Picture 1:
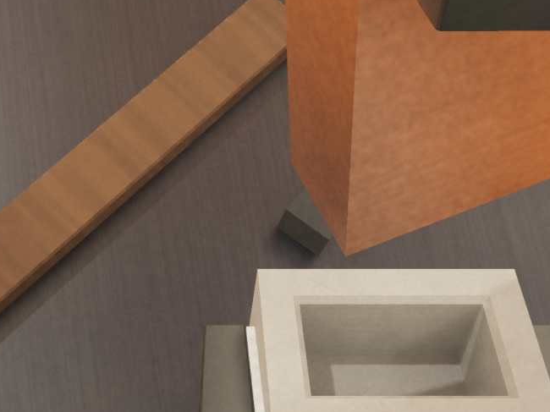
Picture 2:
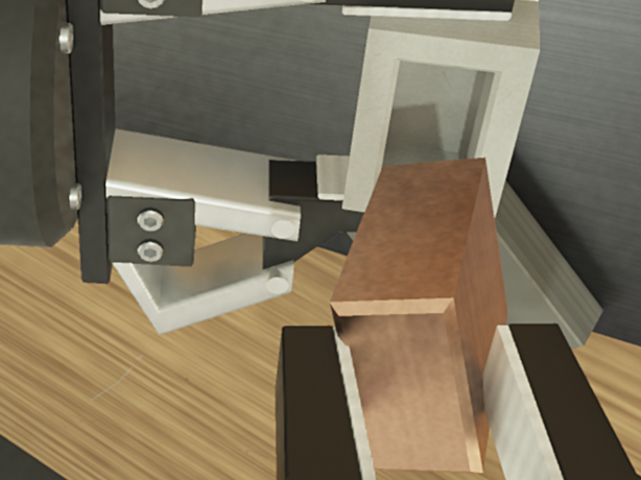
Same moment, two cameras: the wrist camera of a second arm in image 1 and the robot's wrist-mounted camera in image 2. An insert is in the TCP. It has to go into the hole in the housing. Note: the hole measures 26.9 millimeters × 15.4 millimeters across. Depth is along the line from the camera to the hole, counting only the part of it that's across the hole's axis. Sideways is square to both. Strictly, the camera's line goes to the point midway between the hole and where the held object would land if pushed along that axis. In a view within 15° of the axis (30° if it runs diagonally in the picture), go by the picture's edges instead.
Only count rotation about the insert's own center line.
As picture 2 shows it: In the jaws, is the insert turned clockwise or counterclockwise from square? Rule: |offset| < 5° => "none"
counterclockwise
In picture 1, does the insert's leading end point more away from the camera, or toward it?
away
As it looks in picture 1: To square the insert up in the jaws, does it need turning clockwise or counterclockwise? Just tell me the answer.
clockwise
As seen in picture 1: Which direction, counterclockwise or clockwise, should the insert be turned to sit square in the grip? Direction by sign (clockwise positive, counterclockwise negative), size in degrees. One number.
+16
